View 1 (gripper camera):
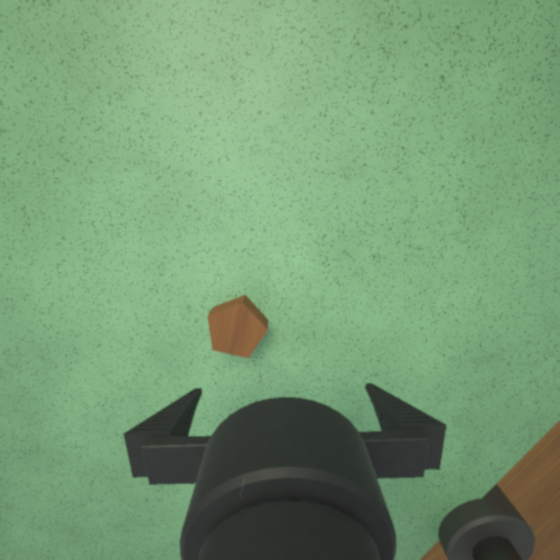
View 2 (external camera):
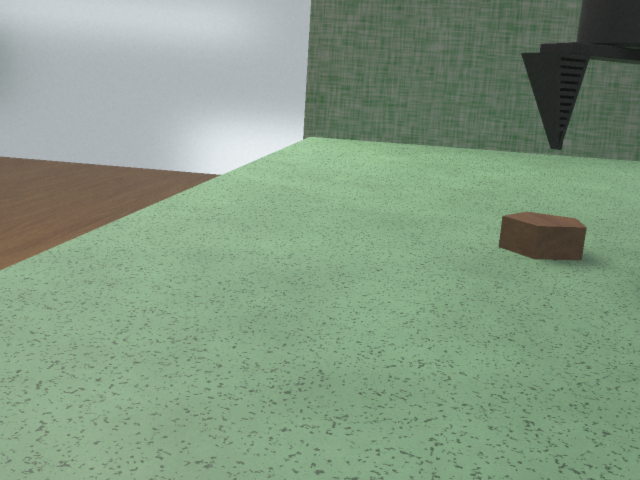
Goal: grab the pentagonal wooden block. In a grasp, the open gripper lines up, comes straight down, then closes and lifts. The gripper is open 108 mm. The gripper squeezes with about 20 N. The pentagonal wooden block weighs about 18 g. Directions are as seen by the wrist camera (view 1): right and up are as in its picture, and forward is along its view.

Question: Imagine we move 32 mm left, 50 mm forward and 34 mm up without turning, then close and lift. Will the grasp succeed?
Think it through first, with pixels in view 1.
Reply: Open fingertips: (180, 326) and (308, 322)
Their height above the table: 7 mm
Way in: clear.
The fingers overlap it by 13 mm from their tips.
Width at the pads: 46 mm
Once gripped, the pads press on it head-on.
Weight: about 18 g
Center of mass: (237, 326), 2 mm horizontally from the middle of where it's gripped
The pads can hold that.
Answer: Yes.
